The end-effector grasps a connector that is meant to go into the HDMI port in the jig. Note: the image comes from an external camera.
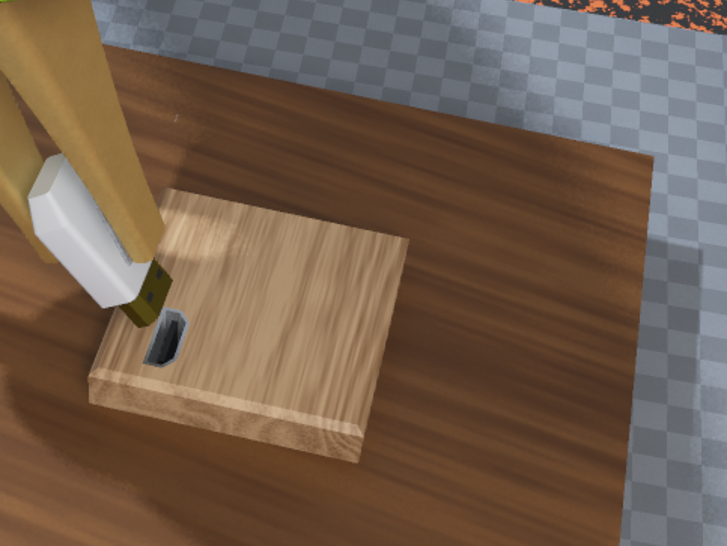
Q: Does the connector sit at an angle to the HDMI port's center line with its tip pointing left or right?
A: right
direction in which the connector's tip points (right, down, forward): [0.51, 0.64, 0.58]
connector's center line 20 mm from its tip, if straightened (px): (159, 233)

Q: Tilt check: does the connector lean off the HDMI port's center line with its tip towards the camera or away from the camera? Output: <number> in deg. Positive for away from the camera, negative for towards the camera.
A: -9
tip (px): (157, 301)
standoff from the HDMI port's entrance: 11.6 mm
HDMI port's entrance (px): (168, 338)
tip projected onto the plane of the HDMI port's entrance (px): (157, 337)
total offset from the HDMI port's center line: 2.3 mm
